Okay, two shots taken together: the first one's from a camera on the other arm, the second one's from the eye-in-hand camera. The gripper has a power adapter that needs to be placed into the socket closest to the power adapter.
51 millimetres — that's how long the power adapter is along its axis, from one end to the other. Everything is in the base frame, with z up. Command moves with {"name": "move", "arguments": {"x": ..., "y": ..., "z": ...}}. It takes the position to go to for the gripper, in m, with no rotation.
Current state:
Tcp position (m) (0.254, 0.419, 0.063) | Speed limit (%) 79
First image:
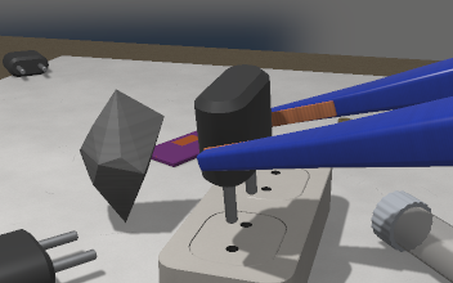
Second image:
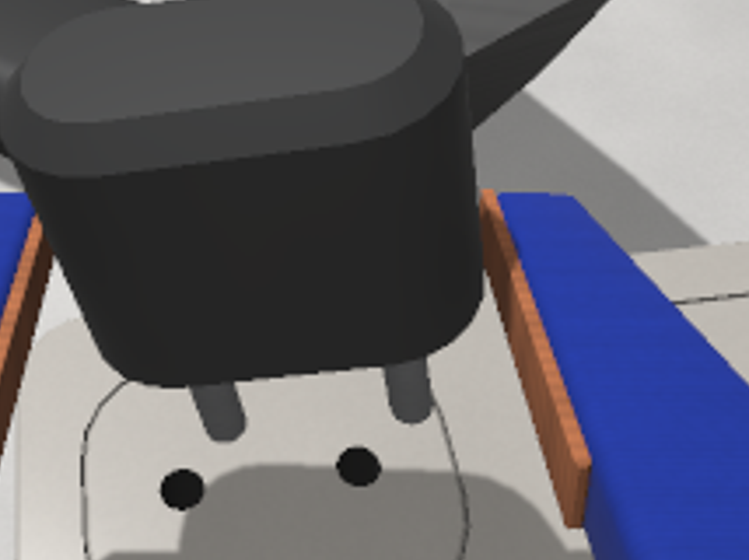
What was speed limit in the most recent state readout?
79%
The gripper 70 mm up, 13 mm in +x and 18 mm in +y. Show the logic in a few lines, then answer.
Now at (0.254, 0.419, 0.063)
Move by (0.013, 0.018, 0.070)
x: 0.254 + 0.013 = 0.267
y: 0.419 + 0.018 = 0.437
z: 0.063 + 0.070 = 0.133
Answer: {"name": "move", "arguments": {"x": 0.267, "y": 0.437, "z": 0.133}}
